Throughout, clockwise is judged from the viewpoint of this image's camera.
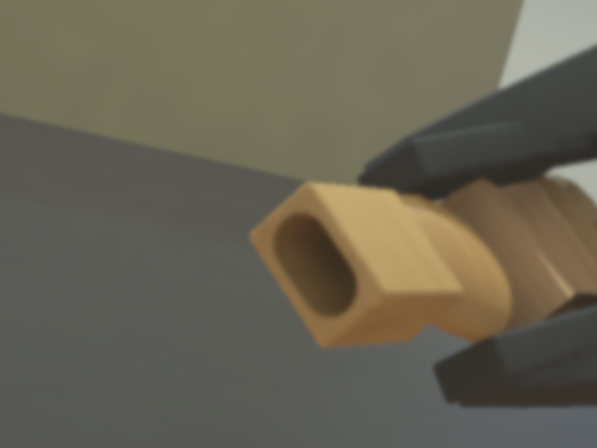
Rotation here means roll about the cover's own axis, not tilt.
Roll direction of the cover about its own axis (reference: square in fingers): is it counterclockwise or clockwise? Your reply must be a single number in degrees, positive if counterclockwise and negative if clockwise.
14
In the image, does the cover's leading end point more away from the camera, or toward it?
toward
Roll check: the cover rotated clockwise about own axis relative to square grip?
no
